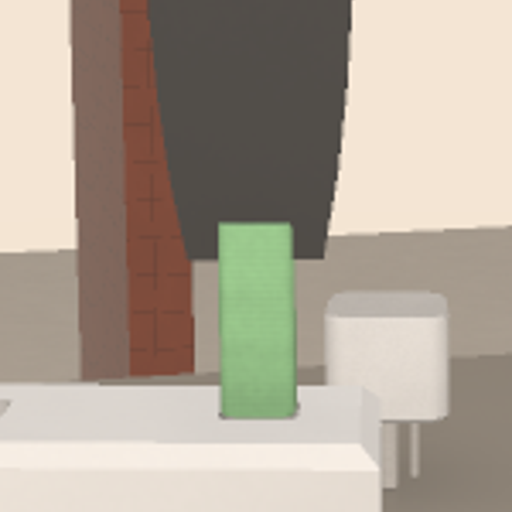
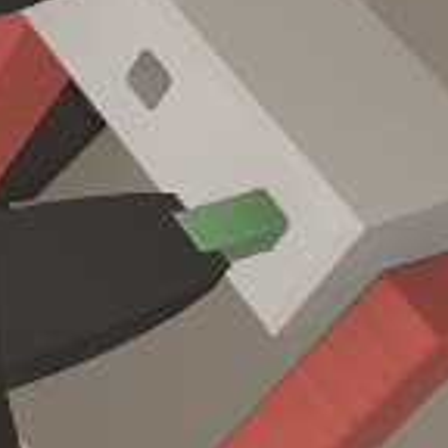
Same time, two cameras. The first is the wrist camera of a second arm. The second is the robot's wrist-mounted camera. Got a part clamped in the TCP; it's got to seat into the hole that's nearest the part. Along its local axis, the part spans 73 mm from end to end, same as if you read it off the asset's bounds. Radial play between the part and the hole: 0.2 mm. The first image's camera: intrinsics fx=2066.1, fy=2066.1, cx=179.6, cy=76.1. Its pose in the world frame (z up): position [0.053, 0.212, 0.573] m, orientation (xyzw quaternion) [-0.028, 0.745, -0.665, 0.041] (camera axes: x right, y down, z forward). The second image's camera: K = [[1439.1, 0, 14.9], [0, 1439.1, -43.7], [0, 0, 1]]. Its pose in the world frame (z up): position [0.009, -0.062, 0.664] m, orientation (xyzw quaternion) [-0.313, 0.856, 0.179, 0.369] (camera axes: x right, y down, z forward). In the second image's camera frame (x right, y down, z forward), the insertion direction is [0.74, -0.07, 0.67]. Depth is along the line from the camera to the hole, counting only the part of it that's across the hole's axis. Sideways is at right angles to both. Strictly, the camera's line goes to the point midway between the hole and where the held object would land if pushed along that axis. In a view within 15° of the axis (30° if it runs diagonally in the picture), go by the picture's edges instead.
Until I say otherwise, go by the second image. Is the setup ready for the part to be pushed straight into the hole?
Yes. It's lined up and straight, so slide it straight in.
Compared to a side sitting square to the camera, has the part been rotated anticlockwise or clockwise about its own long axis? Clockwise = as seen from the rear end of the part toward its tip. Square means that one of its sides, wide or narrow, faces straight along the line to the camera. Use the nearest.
anticlockwise
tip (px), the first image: [259, 408]
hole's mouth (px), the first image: [259, 409]
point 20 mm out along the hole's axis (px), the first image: [255, 169]
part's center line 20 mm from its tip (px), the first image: [255, 168]
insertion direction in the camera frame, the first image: [0.02, 0.99, 0.10]
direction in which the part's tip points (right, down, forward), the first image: [0.02, 0.99, 0.10]
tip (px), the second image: [261, 220]
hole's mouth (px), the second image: [262, 220]
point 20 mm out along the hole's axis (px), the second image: [153, 253]
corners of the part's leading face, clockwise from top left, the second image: [259, 185], [290, 223], [264, 255], [234, 217]
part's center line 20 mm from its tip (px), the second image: [152, 253]
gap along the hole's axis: 0.2 mm
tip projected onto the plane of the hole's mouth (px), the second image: [262, 220]
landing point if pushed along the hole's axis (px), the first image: [259, 409]
